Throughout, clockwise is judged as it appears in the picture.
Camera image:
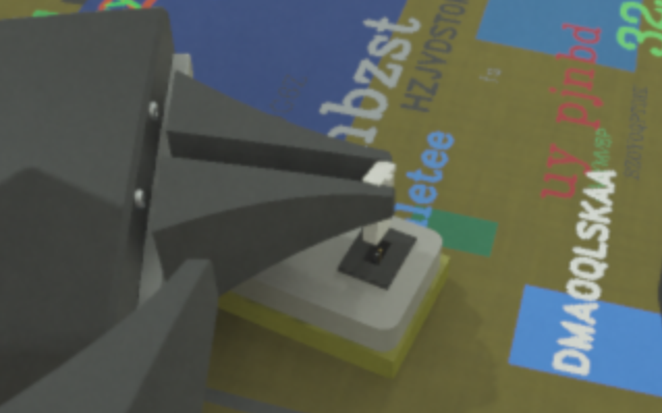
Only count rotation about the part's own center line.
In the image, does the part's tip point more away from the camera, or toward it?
away
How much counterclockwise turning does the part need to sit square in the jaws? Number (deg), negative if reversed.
30.3
